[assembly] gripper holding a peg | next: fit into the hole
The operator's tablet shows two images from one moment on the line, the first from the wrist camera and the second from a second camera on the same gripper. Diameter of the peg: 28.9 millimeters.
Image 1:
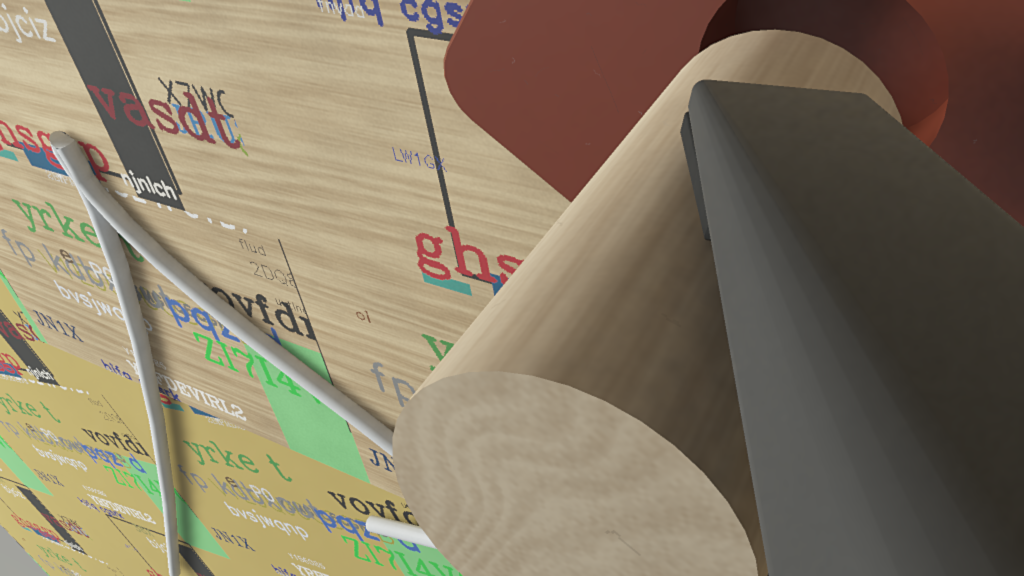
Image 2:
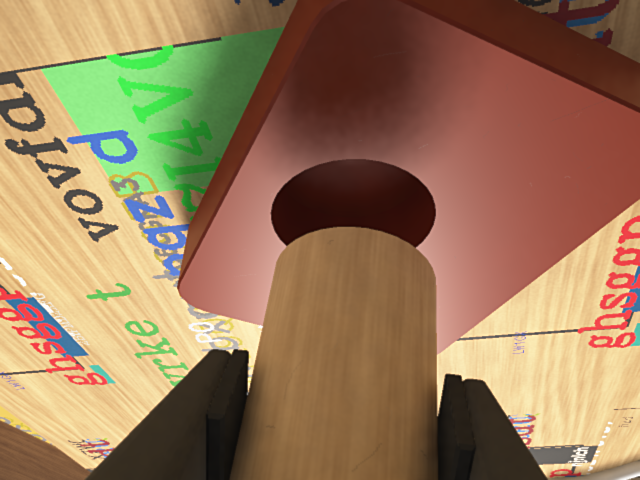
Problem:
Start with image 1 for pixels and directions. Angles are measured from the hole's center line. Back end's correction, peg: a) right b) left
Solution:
b

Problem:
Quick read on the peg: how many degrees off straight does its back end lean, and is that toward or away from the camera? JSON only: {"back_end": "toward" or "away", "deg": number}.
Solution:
{"back_end": "toward", "deg": 6}

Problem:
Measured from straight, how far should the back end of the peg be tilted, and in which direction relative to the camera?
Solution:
6°, away from the camera
